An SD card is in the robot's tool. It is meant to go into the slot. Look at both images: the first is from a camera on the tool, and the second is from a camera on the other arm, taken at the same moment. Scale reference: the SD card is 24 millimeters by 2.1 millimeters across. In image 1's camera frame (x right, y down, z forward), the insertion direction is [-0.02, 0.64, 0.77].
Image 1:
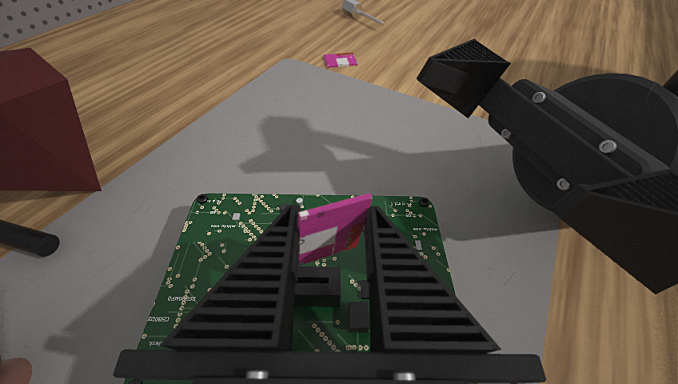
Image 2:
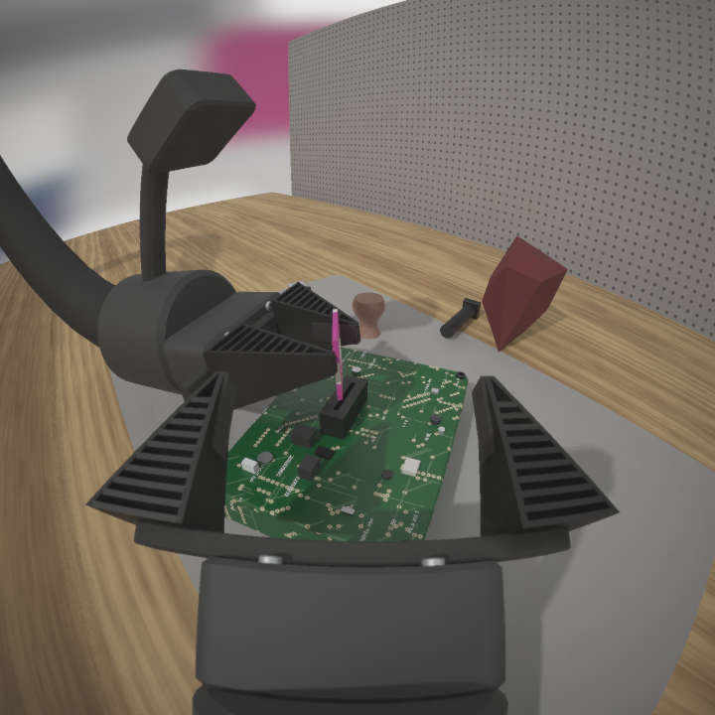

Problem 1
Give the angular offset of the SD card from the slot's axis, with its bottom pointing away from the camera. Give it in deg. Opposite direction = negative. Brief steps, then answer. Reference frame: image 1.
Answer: Bottom at (327, 254)
30 mm back along its center line: (336, 208)
If it were straight, that would be at (327, 206)
The difference has a component of 2.1 px toward the camera
At about 2.59 px/mm, that's 2.1 / 2.59 = 0.8 mm
Its rear end leans asin(0.8 / 30) = 2° that way, so its bottom points away from the camera
Final answer: +2

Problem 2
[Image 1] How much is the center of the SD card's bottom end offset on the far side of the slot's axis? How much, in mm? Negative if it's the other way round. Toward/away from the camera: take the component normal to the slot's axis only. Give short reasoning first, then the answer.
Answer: Image 1: bottom at (327, 254), slot at (299, 279)
Image 2: bottom at (340, 382), slot at (344, 395)
Let g be the gap along the axis, d the offset away from image 1's camera, and s the offset to the right in image 1
s ≈ 12.1 mm
In image 1 it looks 7.2 mm out along the axis: 0.42 g + 0.9 d - 0.1 s = 7.2
In image 2 it looks 6.2 mm out along the axis: 0.79 g - 0.17 d - 0.6 s = 6.2
Solving: g = 17.3 mm, d = 1.3 mm
Final answer: +1.3

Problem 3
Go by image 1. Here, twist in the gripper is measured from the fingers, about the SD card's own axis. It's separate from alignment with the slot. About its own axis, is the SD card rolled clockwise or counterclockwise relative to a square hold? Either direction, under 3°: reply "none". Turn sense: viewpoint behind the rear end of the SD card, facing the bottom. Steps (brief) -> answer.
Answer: Across its bottom, its midline runs from (297, 263) to (355, 244)
Square in the fingers, that would run from (296, 252) to (358, 255)
So it's rolled about 23° counterclockwise
Final answer: counterclockwise

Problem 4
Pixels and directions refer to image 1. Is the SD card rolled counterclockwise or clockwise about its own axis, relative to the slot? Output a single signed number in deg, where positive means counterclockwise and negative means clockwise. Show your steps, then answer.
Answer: Across its bottom, its midline runs from (297, 263) to (355, 244)
Matched to the slot, that would run from (296, 252) to (358, 255)
So it's rolled about 23° counterclockwise
Final answer: +23

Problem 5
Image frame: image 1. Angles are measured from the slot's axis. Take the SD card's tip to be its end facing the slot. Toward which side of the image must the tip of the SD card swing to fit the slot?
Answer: Right

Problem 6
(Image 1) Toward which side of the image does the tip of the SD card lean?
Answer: Left
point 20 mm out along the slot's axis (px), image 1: (295, 257)
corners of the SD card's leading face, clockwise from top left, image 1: (296, 261), (354, 242), (356, 247), (298, 266)
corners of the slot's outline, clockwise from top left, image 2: (351, 382), (355, 383), (337, 410), (332, 409)
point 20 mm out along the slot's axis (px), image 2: (344, 363)
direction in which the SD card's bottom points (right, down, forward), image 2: [0.04, 0.80, 0.61]
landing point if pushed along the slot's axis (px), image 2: (340, 410)
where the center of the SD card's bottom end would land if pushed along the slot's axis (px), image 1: (327, 273)
